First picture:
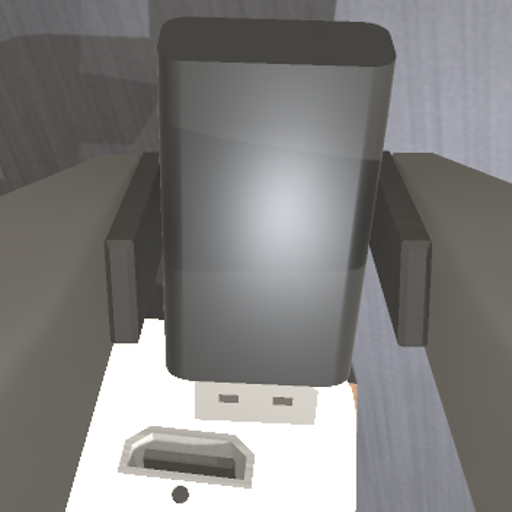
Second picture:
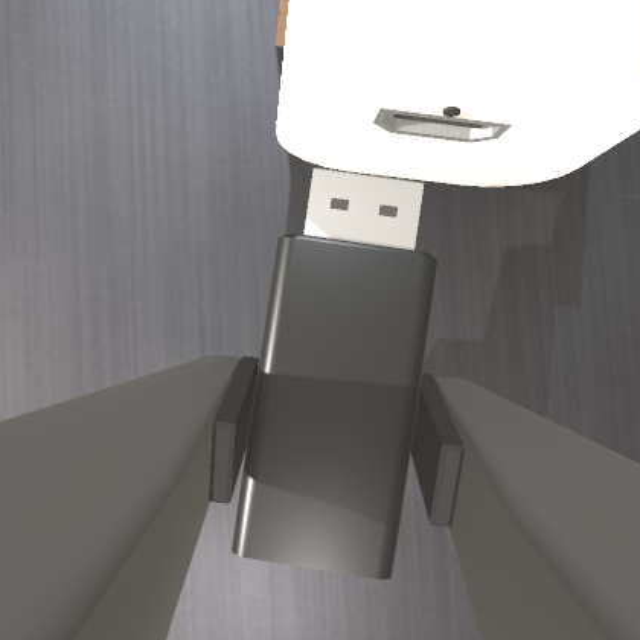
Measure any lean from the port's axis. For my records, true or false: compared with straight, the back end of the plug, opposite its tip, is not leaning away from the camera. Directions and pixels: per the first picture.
False
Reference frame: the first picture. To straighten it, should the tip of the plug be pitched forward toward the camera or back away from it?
The tip should be pitched back away from the camera.
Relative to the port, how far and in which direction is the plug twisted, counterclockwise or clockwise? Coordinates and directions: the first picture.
It's twisted 6° counterclockwise.
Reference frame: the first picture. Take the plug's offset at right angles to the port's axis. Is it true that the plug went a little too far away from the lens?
Yes
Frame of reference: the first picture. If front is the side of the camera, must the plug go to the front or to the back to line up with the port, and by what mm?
To the front, 1.4 mm.
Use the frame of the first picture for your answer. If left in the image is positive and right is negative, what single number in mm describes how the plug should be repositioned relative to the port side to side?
+8.3 mm
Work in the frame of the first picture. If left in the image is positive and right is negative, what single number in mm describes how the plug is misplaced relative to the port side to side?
-8.3 mm
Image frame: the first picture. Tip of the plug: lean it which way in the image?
Right
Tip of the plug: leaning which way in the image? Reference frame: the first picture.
Left
